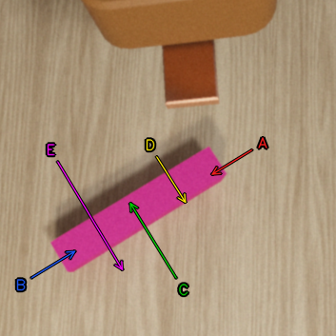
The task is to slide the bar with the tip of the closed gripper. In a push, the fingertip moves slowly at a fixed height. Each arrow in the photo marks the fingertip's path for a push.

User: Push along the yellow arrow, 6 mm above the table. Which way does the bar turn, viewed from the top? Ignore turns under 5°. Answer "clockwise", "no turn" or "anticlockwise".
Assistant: clockwise
